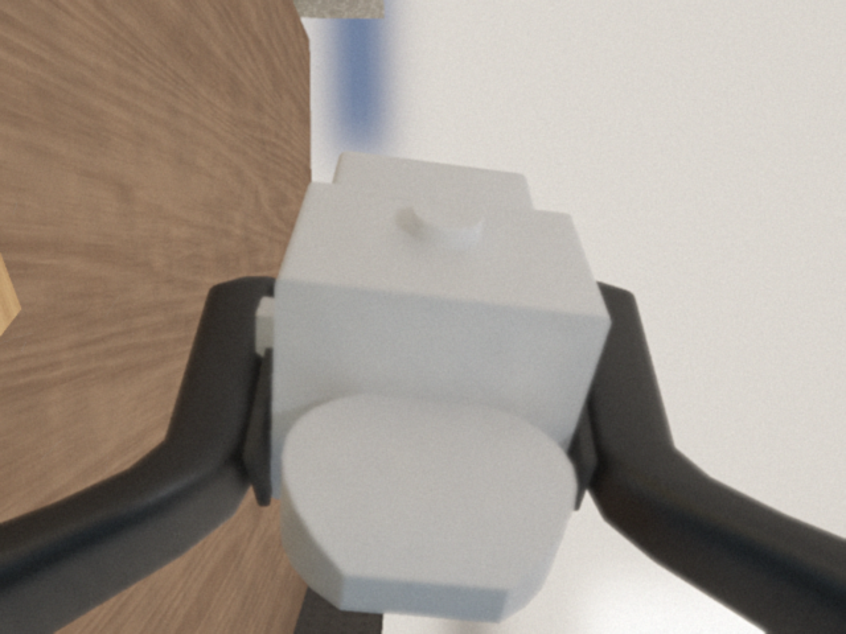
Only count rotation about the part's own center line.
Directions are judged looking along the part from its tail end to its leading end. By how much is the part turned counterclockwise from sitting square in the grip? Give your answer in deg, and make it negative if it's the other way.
-7
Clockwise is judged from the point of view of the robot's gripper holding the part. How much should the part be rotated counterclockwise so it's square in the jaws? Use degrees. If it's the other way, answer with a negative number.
7
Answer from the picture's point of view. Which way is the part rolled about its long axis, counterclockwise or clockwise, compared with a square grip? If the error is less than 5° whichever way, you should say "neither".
clockwise
